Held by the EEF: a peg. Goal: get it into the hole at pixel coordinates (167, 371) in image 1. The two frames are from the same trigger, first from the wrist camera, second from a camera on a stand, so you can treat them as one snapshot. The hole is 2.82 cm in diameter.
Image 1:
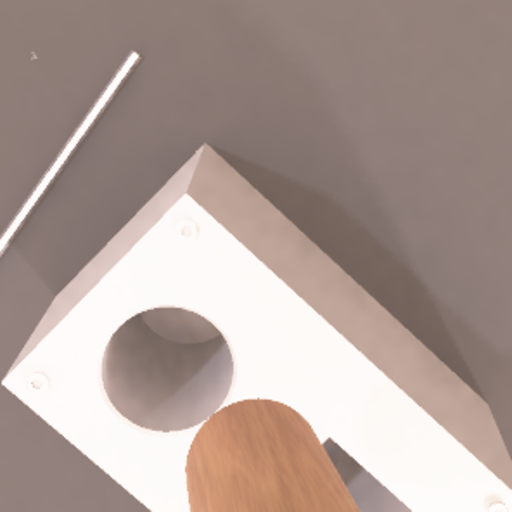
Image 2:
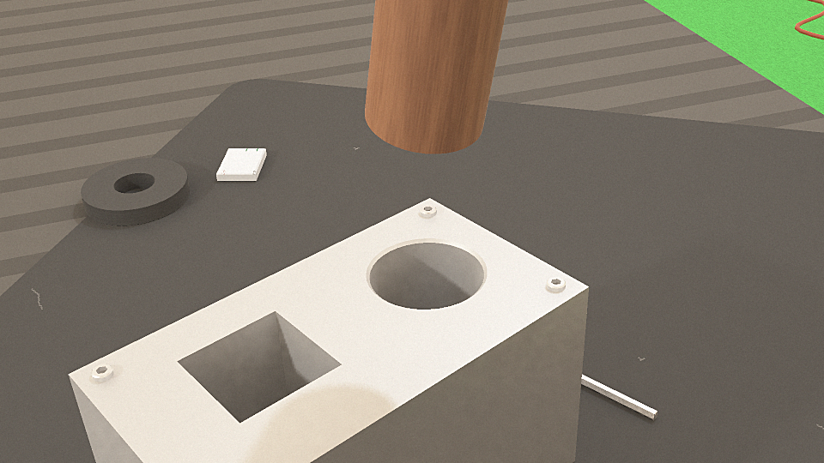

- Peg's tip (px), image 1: [254, 467]
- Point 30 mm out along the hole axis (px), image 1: [150, 430]
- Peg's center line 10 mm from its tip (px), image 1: [260, 484]
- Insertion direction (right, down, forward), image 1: [-0.08, -0.14, 0.99]
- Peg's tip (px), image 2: [424, 117]
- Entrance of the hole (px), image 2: [426, 272]
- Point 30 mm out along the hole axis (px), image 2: [422, 165]
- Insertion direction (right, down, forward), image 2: [0.04, 0.84, 0.54]
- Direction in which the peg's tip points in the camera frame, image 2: [-0.11, 0.75, 0.65]
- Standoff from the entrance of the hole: 52 mm
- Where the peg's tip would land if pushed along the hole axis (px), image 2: [431, 324]
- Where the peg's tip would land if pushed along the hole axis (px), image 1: [261, 357]
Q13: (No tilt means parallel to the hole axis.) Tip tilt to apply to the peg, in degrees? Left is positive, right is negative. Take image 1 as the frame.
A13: -6°
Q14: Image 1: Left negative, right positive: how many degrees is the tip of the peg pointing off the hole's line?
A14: -6°
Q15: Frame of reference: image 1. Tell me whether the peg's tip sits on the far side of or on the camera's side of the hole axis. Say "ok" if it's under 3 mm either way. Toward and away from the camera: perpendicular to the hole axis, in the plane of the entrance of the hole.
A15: Camera's side
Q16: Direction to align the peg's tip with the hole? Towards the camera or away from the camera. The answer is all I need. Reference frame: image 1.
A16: Away
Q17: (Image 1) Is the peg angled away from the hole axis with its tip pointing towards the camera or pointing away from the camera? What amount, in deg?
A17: 10° away
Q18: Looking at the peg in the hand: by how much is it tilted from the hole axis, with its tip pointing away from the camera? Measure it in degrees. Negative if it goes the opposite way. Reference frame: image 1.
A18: 10
